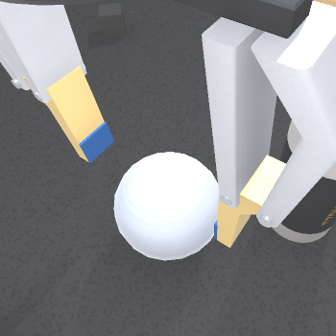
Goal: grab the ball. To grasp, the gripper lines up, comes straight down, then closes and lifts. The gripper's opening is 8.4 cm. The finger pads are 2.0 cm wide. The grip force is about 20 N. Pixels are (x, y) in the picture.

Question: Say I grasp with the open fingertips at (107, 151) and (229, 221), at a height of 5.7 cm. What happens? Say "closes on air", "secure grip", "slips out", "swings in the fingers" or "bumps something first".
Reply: slips out
